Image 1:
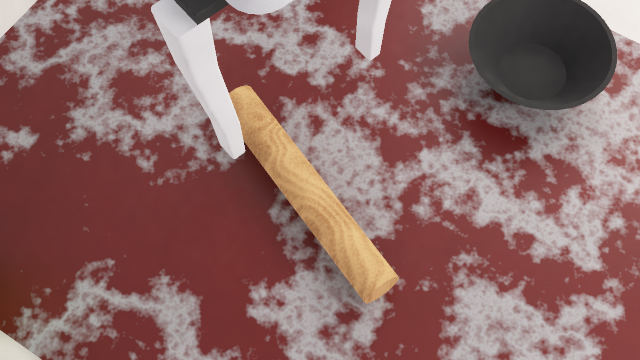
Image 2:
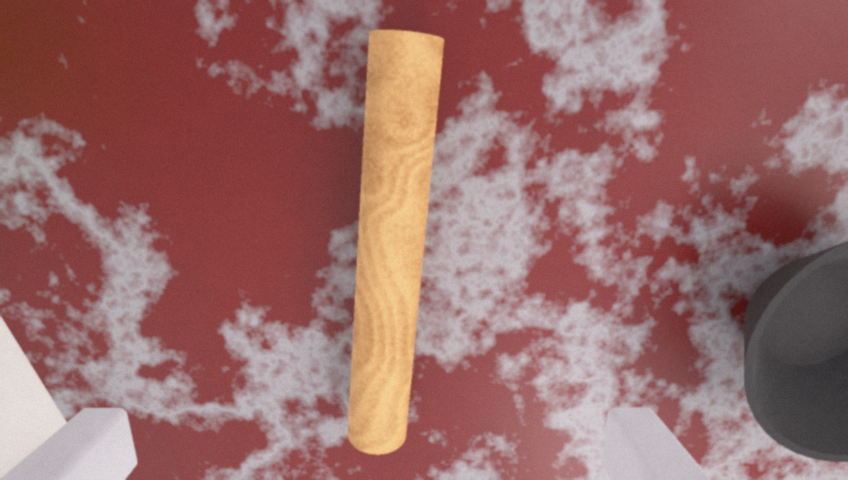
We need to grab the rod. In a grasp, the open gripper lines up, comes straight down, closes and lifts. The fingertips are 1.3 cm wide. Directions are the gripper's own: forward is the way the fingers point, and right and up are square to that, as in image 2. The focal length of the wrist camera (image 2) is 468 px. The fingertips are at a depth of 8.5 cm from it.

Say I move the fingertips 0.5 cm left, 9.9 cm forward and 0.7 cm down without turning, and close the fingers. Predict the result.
It slips out of the fingers as they lift.
